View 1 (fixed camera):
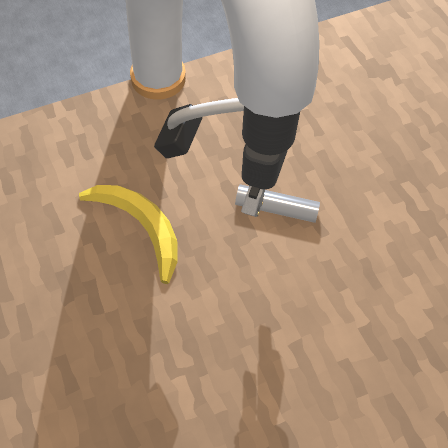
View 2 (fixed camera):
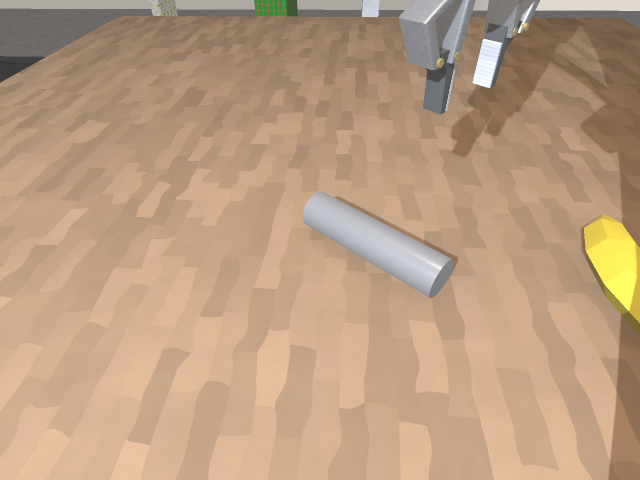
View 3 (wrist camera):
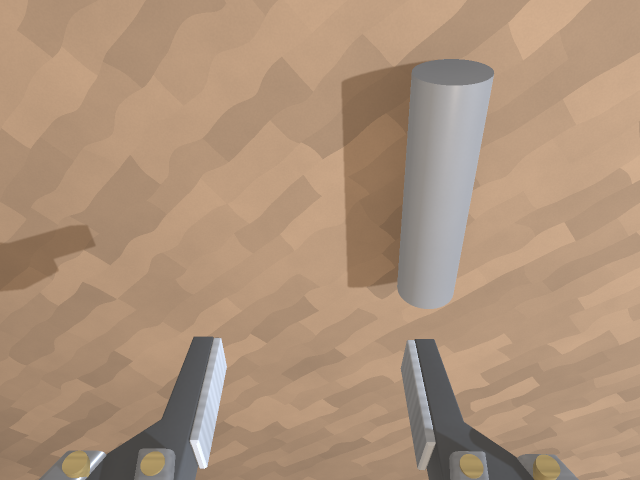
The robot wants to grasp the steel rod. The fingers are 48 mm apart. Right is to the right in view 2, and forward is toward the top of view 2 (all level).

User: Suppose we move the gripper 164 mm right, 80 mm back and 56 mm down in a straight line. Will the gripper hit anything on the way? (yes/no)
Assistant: no
